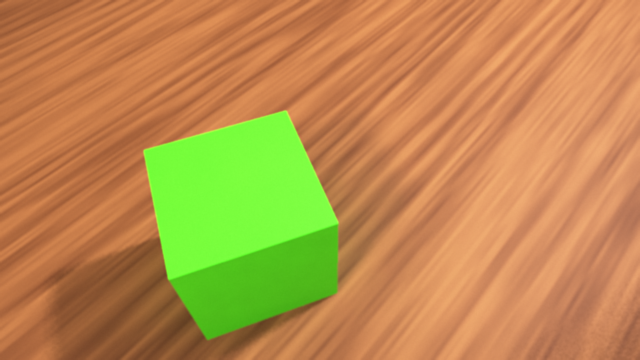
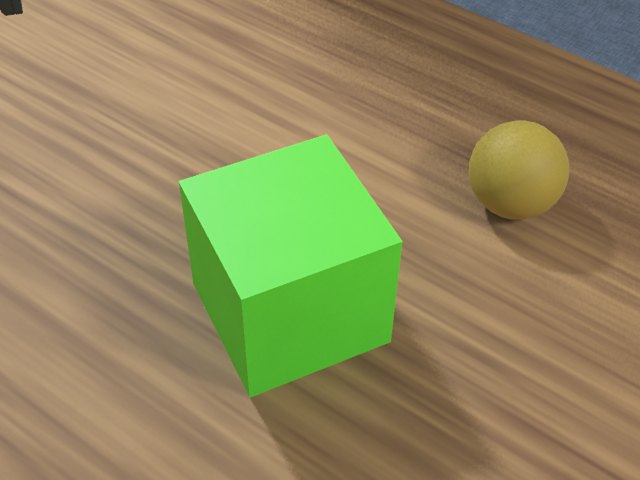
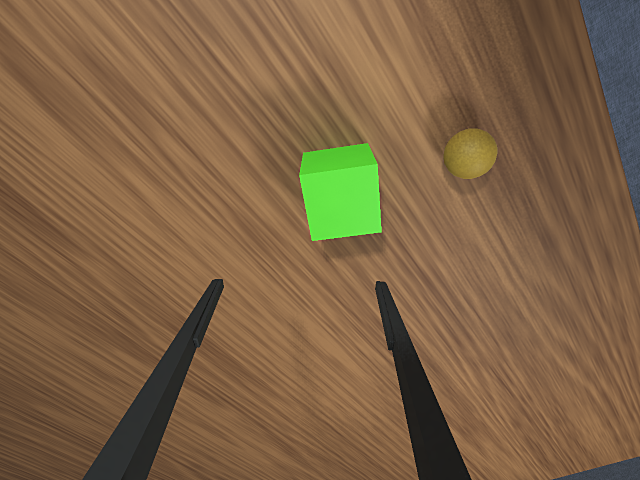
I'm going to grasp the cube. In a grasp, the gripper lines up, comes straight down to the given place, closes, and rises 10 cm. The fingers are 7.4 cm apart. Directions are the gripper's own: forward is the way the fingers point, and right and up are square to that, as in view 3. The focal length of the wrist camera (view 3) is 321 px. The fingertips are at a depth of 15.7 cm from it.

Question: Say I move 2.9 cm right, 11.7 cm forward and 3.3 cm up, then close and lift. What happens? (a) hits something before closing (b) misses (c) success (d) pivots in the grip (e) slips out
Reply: e
